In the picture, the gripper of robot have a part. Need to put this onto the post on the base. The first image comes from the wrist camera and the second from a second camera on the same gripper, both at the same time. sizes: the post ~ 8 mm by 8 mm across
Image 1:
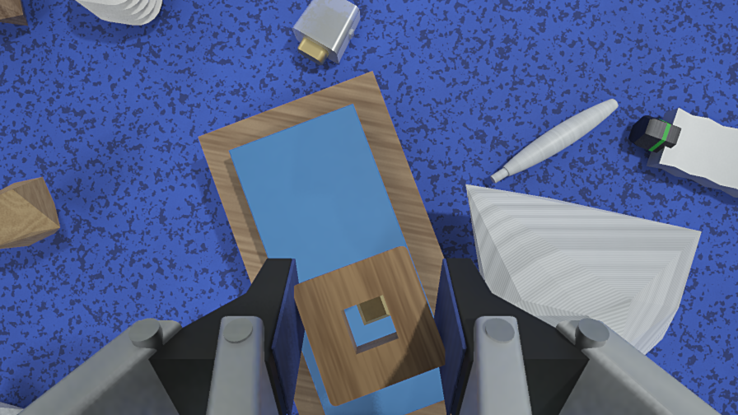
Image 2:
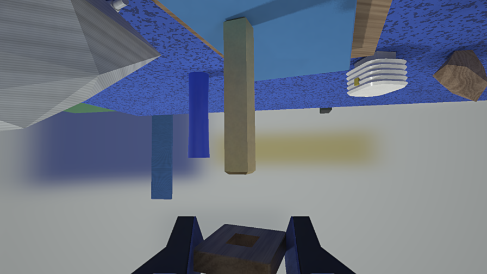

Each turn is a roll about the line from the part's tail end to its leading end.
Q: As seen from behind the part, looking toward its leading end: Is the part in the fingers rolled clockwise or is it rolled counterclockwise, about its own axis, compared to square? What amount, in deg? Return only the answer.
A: 20 deg counterclockwise

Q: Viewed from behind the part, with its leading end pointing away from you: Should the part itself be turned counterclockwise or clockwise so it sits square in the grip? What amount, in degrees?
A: 20 deg clockwise

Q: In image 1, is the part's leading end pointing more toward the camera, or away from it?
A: away

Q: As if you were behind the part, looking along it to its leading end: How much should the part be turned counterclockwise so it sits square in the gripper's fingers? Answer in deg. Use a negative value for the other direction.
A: -20
